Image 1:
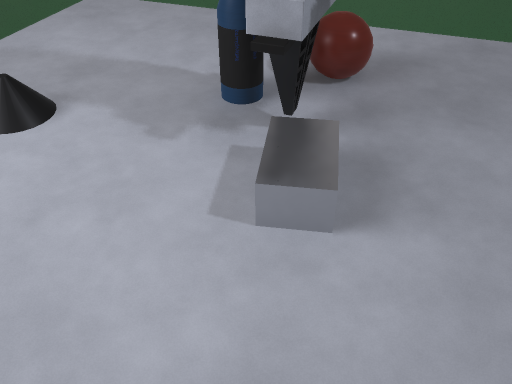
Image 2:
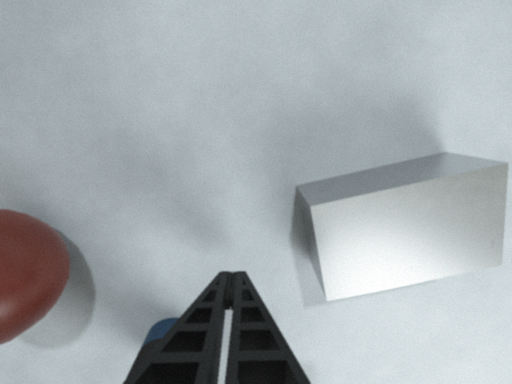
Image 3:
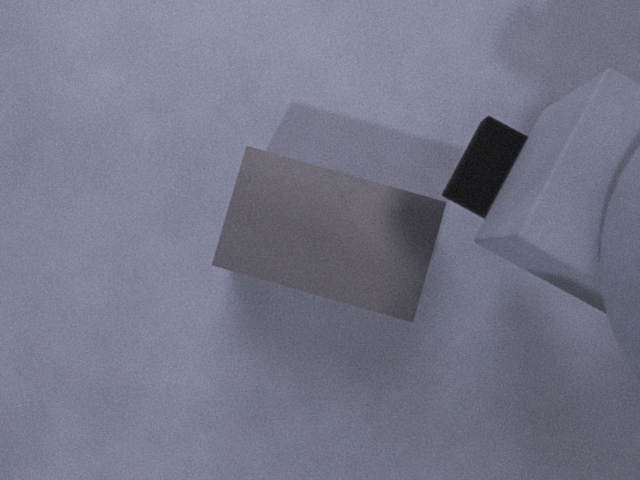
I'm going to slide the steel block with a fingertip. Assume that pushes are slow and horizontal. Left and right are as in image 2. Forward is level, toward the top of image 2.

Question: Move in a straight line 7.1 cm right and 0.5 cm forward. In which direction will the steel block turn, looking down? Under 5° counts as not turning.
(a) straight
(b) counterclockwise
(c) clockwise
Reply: b
